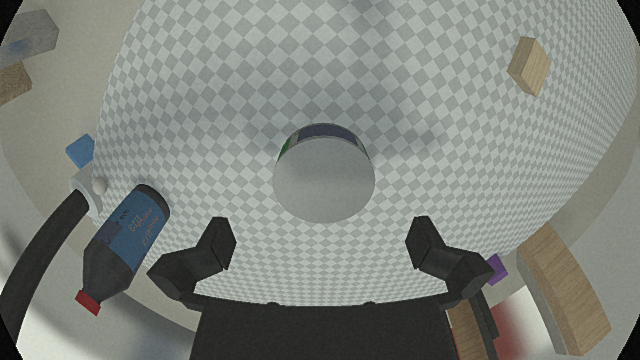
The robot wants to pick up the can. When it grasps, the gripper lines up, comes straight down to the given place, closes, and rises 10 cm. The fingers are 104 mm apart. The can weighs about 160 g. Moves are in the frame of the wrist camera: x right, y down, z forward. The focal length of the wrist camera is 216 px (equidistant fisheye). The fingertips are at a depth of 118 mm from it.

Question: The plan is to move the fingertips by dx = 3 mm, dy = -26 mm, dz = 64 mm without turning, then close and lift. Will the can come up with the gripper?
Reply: Yes.

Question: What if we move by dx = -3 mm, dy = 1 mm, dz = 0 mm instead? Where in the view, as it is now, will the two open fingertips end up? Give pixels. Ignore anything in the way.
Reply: [227, 232] and [403, 232]

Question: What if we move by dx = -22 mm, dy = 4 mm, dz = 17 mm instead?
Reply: [213, 228] and [366, 231]
